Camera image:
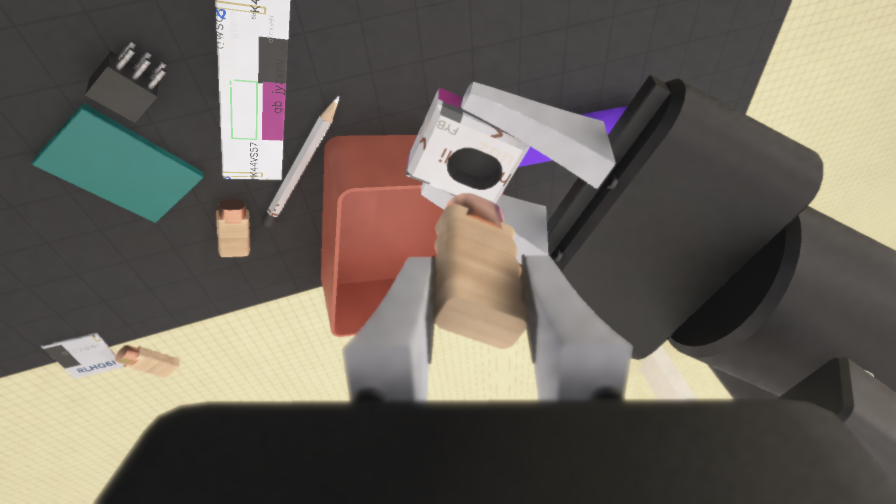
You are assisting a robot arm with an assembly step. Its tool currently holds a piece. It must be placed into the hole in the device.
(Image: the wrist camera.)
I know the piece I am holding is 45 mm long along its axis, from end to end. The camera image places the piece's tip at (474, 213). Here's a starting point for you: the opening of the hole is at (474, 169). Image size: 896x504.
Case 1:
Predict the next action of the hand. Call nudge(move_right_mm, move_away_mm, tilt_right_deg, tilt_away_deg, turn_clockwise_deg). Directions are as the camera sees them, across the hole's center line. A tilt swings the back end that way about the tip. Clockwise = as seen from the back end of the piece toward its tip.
nudge(0.7, 4.8, -1, 2, -1)
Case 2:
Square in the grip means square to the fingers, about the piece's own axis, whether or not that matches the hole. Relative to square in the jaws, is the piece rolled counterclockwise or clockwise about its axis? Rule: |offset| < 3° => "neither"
clockwise
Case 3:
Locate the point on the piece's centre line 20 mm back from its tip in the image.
(476, 255)
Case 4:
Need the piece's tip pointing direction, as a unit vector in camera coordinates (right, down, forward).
[0.00, -0.60, 0.80]
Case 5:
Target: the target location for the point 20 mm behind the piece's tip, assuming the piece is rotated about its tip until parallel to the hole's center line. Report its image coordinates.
(475, 257)
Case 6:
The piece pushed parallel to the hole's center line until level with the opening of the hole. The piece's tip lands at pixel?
(472, 156)
